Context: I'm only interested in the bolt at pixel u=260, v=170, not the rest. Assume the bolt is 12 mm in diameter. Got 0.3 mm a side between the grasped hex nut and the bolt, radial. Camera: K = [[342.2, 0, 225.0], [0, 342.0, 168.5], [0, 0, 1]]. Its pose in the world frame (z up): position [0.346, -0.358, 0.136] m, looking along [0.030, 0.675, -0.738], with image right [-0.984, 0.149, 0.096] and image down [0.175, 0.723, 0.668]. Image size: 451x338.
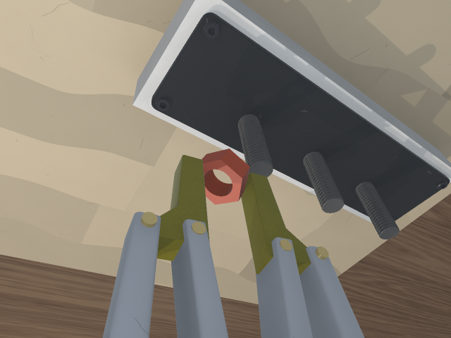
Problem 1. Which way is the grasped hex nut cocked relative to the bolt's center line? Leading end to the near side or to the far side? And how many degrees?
Far side, 17°
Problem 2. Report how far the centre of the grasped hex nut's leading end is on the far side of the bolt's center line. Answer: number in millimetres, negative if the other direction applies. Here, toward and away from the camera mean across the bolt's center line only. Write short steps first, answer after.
Leading end at (226, 170), bolt at (260, 170)
Gap along the axis ≈ 6.2 mm
Pushed straight on, it lands at (225, 161)
Its miss has a component of 16.6 px to the near side
Scale that way ≈ 1.65 px/mm
Offset = 16.6 / 1.65 = 10.1 mm
=> -10.1
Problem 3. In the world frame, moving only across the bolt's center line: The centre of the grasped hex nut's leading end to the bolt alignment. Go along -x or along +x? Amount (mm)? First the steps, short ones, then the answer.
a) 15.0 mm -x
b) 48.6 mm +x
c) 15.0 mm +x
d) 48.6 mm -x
Move right ≈ 14.7 mm, along [-1.00, -0.03, 0.00]
Move to the far side ≈ 10.0 mm, along [-0.03, 1.00, 0.00]
x: 14.7 × -1.0 + 10.0 × -0.03 = -15.0 mm
=> a
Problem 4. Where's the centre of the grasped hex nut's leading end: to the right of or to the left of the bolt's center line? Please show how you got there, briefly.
Leading end at (226, 170), bolt at (260, 170)
Gap along the axis ≈ 6.2 mm
Pushed straight on, it lands at (225, 161)
Its miss has a component of 33.1 px left
Scale that way ≈ 2.25 px/mm
Offset = 33.1 / 2.25 = 14.7 mm
=> Left
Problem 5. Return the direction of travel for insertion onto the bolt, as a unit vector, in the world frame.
[0.00, 0.00, -1.00]
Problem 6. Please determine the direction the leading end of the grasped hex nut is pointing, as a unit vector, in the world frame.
[-0.40, 0.25, -0.88]
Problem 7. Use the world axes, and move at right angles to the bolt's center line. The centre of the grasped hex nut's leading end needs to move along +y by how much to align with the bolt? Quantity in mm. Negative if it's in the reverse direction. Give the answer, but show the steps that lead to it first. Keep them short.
Move right ≈ 14.7 mm, along [-1.00, -0.03, 0.00]
Move to the far side ≈ 10.0 mm, along [-0.03, 1.00, 0.00]
y: 14.7 × -0.03 + 10.0 × 1.0 = 9.6 mm
=> +9.6
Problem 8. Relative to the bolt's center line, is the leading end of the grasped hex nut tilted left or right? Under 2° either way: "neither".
Right
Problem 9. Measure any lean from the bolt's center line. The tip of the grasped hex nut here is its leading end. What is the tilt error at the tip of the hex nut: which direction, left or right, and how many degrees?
Right, 23°
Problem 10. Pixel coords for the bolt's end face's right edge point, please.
(273, 168)
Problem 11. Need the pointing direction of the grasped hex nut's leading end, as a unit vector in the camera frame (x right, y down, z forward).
[0.34, -0.48, 0.81]
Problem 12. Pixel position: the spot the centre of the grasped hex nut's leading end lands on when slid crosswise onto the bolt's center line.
(263, 180)
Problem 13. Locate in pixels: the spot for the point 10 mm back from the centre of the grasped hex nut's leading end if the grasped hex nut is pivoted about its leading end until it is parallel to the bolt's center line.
(228, 187)
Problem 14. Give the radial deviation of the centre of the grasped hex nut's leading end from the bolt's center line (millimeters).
17.8 mm
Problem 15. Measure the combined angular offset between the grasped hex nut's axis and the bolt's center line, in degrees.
28°
